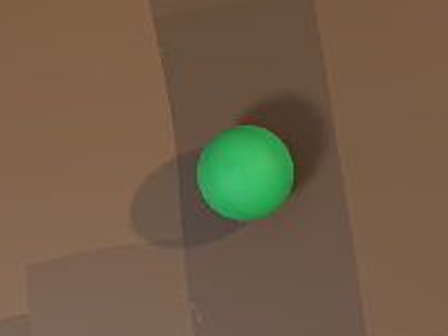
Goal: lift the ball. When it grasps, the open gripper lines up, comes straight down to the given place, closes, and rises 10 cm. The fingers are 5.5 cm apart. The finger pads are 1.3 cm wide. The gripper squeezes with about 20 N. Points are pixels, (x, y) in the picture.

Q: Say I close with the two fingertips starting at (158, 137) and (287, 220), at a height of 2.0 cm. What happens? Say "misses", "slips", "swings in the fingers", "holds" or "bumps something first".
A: holds
